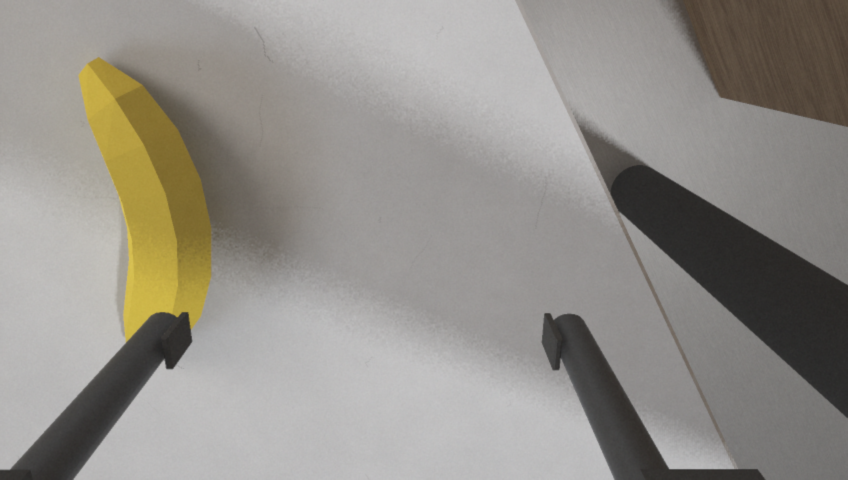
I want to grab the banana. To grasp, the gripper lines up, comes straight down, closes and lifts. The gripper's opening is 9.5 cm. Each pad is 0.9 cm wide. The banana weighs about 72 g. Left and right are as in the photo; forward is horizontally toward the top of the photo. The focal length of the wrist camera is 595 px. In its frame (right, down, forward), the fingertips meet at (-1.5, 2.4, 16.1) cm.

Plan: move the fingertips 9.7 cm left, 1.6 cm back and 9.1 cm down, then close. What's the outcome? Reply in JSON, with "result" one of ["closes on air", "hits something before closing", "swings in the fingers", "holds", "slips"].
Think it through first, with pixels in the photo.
Open fingertips: (42, 258) and (268, 259)
Their height above the table: 1.1 cm
Way in: clear.
The fingers overlap it by 1.9 cm from their tips.
Width at the pads: 3.6 cm
Once gripped, the pads press on it about 15° from head-on.
Weight: about 72 g
Center of mass: (155, 227), 1.7 cm horizontally from the middle of where it's gripped
The pads can hold that.
Answer: {"result": "holds"}
